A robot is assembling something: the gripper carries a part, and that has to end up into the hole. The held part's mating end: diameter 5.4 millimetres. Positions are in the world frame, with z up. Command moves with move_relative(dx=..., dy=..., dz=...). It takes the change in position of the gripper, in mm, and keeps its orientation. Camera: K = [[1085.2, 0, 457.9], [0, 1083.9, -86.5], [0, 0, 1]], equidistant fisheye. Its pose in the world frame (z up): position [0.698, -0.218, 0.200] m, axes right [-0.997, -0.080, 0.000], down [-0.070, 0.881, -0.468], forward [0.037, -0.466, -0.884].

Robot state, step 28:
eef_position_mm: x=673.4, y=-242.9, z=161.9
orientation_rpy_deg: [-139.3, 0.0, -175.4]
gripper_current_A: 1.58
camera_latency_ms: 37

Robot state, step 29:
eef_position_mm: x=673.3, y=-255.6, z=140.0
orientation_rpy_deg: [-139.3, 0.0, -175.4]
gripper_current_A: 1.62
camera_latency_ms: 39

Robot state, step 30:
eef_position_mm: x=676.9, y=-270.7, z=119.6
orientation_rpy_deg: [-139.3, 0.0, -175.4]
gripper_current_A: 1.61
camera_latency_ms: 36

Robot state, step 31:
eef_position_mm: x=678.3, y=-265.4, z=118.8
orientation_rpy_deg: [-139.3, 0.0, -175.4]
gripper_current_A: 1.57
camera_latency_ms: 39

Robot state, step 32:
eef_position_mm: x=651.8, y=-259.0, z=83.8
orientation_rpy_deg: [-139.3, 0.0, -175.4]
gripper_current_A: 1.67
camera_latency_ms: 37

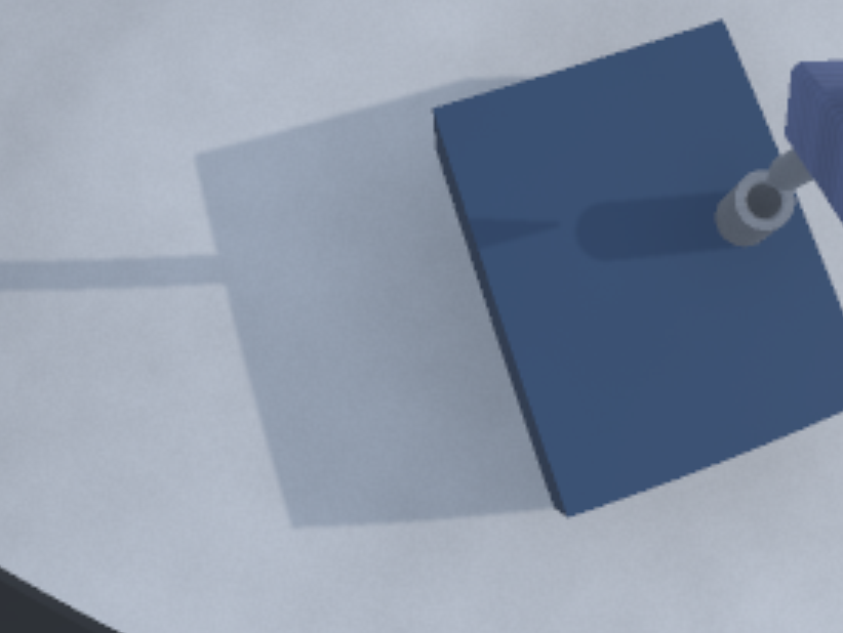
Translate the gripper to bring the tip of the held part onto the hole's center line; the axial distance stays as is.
move_relative(dx=-0.5, dy=1.7, dz=0.0)
